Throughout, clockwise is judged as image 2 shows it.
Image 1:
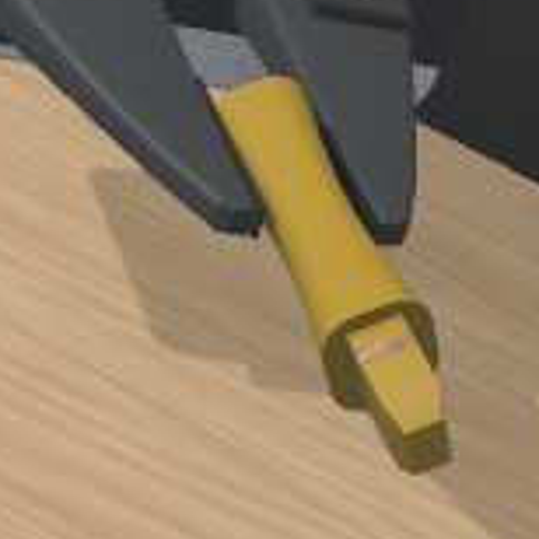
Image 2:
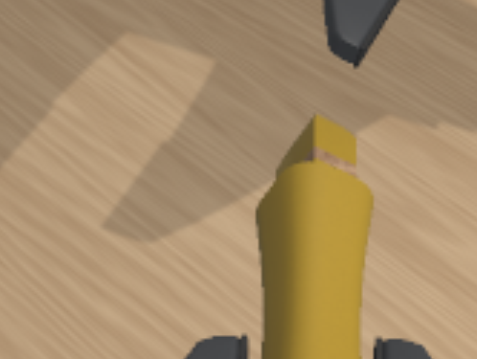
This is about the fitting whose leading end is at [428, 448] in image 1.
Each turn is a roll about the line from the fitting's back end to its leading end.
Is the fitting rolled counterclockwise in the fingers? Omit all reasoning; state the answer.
No
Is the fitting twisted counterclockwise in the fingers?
No
